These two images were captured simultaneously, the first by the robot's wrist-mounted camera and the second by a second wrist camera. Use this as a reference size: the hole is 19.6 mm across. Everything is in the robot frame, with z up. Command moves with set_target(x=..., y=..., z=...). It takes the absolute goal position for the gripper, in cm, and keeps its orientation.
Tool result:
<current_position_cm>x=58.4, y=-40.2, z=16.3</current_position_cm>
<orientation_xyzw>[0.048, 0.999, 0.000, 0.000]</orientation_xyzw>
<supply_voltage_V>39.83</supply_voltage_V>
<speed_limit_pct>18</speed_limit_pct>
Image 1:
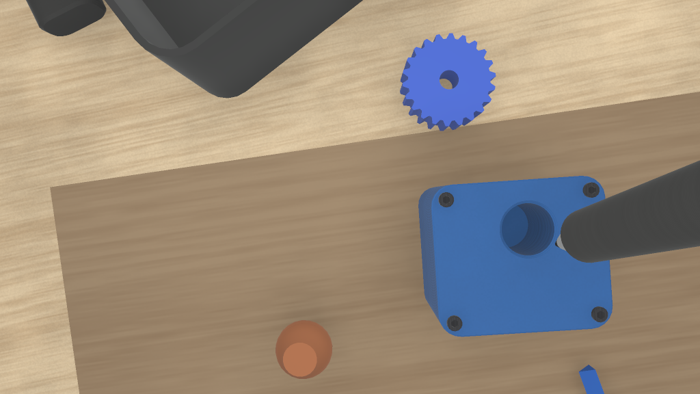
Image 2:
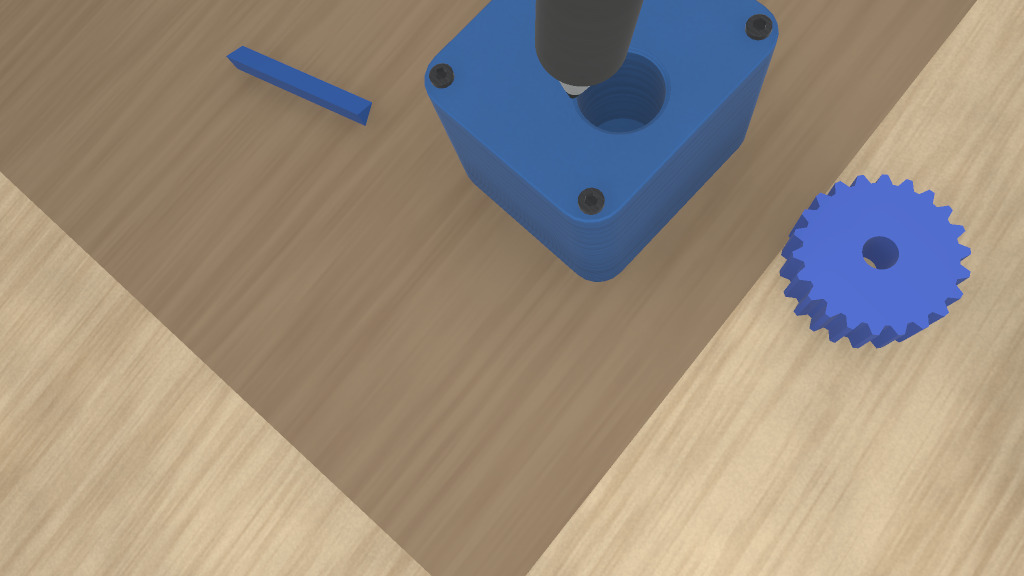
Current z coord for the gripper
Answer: 16.3

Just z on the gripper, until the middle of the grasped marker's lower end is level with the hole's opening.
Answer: set_target(x=58.4, y=-40.2, z=16.0)

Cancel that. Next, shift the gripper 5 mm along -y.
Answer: set_target(x=58.4, y=-40.7, z=16.3)
